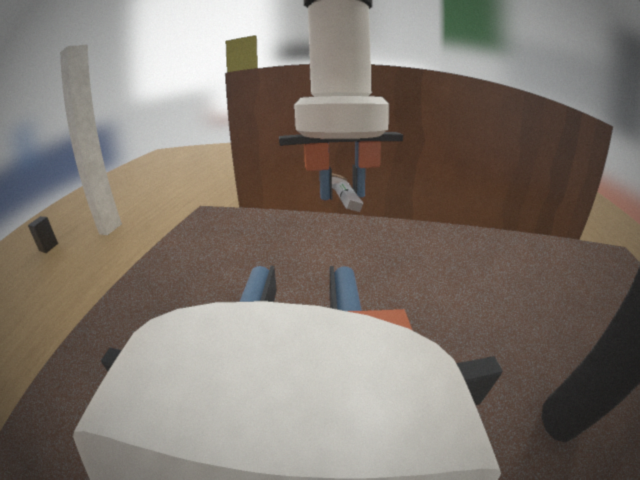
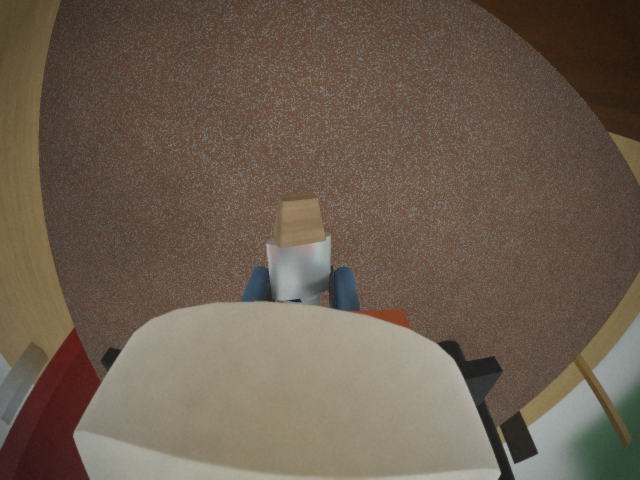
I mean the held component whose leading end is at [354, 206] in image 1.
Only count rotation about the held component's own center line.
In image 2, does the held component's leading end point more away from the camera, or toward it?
Away
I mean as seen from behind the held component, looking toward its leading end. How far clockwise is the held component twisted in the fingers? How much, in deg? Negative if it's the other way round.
-20
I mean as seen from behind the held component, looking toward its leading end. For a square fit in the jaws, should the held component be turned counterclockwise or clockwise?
Clockwise
